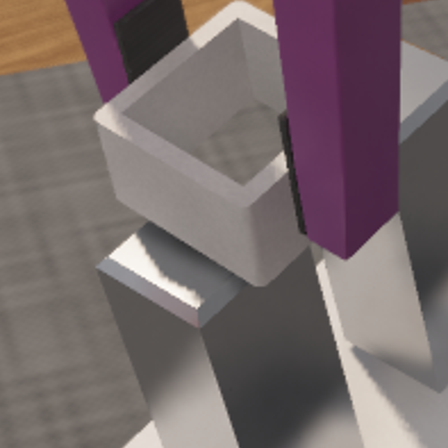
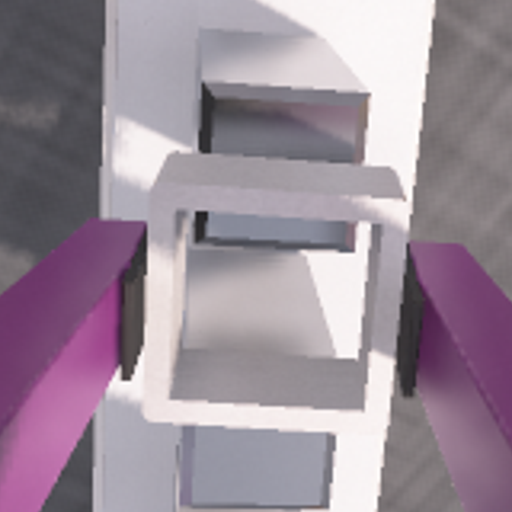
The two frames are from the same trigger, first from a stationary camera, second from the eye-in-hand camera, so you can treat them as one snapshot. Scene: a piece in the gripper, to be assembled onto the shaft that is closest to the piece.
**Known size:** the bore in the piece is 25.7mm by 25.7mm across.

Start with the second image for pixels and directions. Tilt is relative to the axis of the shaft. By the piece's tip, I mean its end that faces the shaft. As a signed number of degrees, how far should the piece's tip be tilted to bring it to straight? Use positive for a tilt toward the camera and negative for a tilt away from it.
+2°

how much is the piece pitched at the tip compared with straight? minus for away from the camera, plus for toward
-2°

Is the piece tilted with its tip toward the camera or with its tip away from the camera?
It's tilted 2° with its tip away from the camera.

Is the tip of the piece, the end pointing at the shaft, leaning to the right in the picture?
Yes

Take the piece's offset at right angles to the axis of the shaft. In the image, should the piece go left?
No

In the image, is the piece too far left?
Yes

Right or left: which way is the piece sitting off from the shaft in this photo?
left

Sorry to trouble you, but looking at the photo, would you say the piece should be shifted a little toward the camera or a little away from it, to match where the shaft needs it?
toward

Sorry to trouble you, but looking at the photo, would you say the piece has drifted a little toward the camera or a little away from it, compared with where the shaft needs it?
away
